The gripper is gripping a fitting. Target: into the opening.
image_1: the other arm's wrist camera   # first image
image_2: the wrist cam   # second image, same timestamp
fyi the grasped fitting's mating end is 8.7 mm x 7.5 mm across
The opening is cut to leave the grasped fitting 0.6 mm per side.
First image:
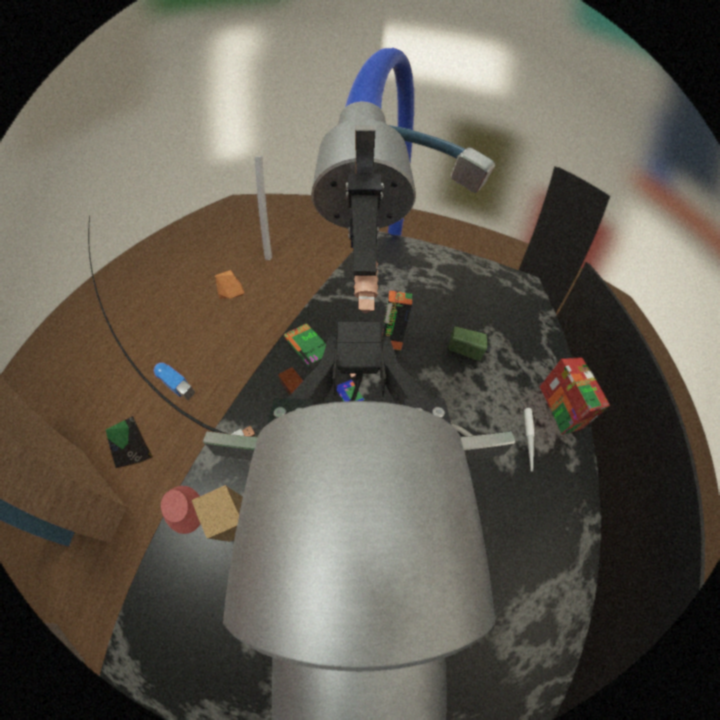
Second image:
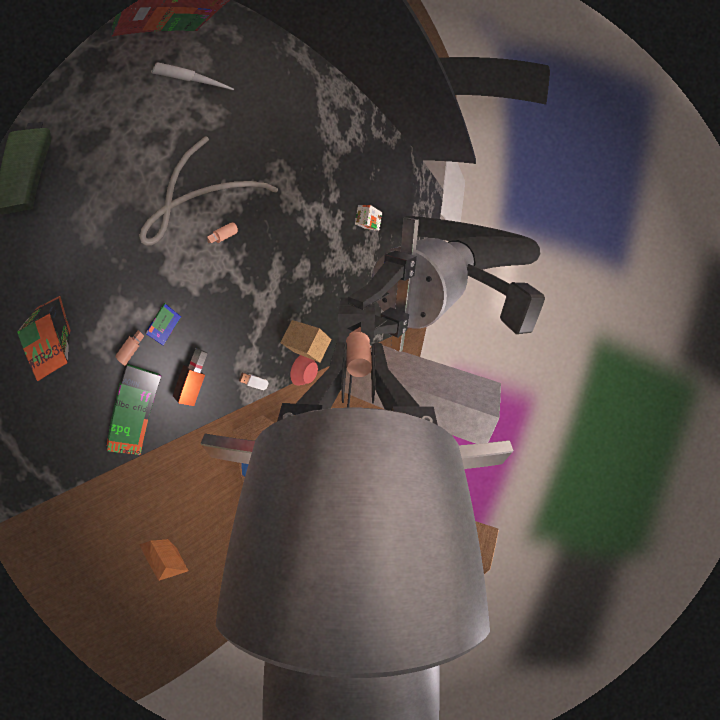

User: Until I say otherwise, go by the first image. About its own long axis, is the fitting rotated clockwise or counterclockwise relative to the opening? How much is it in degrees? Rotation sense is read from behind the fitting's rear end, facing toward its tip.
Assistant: counterclockwise, 6°
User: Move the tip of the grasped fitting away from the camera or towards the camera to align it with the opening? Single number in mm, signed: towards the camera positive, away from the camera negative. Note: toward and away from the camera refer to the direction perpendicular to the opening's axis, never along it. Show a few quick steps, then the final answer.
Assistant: The first image: tip at (365, 310), opening at (359, 329)
The second image: tip at (357, 332), opening at (356, 328)
Let g be the gap along the axis, d the offset away from the first image's camera, and s the offset to the right in the first image
s ≈ 3.9 mm
In the first image it looks 10.5 mm out along the axis: 0.95 g - 0.3 d = 10.5
In the second image it looks 0.7 mm across the axis (right is positive): -1.0 d - 0.01 s = 0.7
Solving: g = 10.8 mm, d = -0.7 mm
So: -0.7
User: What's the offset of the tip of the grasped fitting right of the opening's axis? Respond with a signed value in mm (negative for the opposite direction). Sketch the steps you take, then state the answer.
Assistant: Tip at (365, 310), opening at (359, 329)
Gap along the axis ≈ 10.8 mm
Pushed straight in, it lands at (366, 328)
Its miss has a component of 7.0 px right
Scale that way ≈ 1.77 px/mm
Offset = 7.0 / 1.77 = 4.0 mm
So: 4.0
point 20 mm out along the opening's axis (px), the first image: (359, 296)
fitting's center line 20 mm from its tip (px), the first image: (366, 279)
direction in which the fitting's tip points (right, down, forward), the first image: [-0.01, 0.99, -0.16]
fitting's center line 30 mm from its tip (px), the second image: (359, 364)
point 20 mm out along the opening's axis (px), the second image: (355, 346)
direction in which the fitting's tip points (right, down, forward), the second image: [-0.04, -0.61, 0.79]
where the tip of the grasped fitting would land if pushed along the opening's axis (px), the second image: (357, 323)
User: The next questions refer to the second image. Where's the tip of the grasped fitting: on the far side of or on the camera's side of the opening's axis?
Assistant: camera's side
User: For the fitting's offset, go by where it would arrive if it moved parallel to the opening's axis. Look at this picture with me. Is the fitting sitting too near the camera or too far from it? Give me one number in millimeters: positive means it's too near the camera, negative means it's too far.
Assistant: +3.9 mm
